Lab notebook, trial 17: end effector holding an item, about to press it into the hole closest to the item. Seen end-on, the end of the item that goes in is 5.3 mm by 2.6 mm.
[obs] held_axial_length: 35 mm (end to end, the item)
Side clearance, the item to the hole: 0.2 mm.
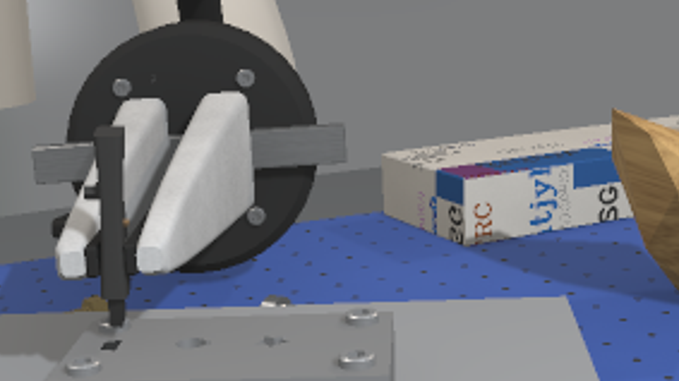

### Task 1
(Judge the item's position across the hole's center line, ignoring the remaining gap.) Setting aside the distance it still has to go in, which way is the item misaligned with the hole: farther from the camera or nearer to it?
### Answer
Farther

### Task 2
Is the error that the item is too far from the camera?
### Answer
Yes

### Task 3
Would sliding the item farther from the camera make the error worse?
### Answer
Yes

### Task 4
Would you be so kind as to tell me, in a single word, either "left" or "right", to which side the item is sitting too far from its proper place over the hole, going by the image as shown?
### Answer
right

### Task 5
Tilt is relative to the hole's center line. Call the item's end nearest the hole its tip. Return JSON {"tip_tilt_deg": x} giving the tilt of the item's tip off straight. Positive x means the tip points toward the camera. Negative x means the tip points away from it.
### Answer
{"tip_tilt_deg": -6}

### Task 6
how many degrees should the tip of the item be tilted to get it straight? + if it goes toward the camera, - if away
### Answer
+6°

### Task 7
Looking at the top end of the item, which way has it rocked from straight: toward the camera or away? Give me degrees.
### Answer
Toward the camera, 6°

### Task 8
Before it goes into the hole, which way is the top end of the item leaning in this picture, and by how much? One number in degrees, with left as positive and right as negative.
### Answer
-3°

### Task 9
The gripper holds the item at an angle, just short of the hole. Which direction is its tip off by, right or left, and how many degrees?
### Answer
Left, 3 degrees

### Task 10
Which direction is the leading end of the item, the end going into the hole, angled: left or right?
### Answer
left
